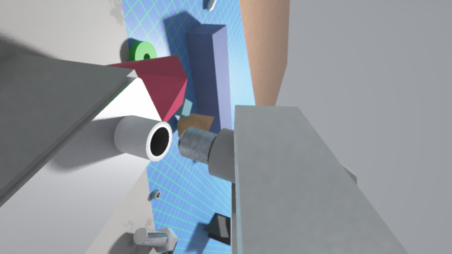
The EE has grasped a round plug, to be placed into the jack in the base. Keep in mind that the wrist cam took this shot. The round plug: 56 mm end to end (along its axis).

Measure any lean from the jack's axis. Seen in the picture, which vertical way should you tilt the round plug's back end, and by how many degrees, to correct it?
Up, 3°
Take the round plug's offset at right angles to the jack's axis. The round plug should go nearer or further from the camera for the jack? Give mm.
Further, 1.4 mm.
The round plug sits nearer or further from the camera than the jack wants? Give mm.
Nearer, 1.4 mm.
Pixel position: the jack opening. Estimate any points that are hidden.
(160, 141)
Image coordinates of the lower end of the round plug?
(183, 140)
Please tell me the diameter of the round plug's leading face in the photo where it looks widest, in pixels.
22
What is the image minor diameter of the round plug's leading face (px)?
10
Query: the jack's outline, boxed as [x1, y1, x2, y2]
[149, 126, 169, 156]
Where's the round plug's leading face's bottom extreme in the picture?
(180, 150)
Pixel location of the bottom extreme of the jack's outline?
(155, 156)
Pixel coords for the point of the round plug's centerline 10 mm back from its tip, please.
(208, 148)
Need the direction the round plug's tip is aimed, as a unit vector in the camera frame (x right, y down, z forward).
[-0.92, -0.25, 0.29]
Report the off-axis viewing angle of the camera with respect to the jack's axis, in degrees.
55
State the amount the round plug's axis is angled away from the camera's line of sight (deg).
64
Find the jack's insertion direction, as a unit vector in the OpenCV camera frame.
[-0.92, -0.19, 0.33]
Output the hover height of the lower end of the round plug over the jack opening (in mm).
10.6
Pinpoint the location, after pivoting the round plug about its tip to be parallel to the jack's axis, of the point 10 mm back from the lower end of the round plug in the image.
(208, 146)
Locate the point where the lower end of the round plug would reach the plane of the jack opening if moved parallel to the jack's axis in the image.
(159, 134)
